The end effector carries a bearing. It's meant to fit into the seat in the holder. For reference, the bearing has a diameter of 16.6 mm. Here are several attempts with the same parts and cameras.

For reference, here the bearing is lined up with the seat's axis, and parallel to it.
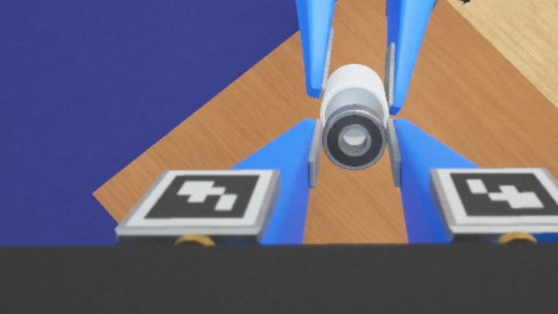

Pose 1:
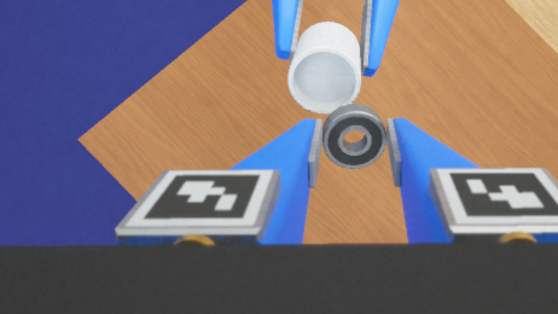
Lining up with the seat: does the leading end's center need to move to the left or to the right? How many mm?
left, 8.6 mm
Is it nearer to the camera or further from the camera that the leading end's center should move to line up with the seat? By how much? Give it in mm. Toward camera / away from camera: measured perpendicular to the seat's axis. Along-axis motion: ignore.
nearer, 10.3 mm
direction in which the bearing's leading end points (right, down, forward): [-0.10, -0.34, 0.93]
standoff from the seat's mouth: 9.0 mm

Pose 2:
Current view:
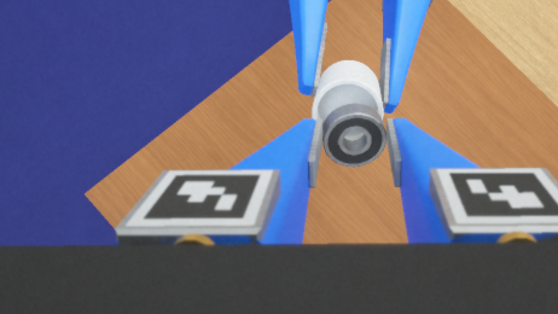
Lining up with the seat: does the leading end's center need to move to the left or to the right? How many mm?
left, 1.5 mm
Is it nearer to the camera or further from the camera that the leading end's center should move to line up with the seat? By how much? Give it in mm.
nearer, 1.8 mm
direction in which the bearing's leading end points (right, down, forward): [-0.11, -0.44, 0.89]
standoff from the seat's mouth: 8.6 mm

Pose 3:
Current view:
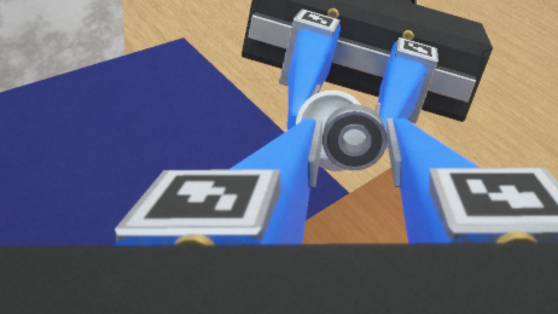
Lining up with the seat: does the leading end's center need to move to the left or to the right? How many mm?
left, 6.8 mm
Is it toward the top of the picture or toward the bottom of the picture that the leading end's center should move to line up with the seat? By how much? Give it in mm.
up, 4.0 mm
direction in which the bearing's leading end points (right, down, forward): [0.00, -0.24, 0.97]
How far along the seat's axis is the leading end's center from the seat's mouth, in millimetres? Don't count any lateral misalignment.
Can't tell exactly when looking along the axis: about 3 to 19 mm. A look from the side would help.

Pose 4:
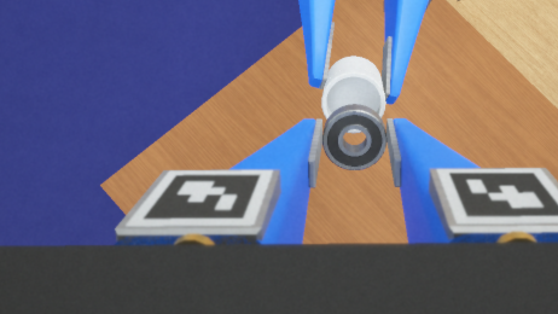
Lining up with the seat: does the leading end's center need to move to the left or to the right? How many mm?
left, 0.2 mm
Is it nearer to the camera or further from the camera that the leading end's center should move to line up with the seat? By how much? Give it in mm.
nearer, 0.2 mm
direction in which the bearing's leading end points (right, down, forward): [0.00, -0.24, 0.97]
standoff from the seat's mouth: 26.1 mm
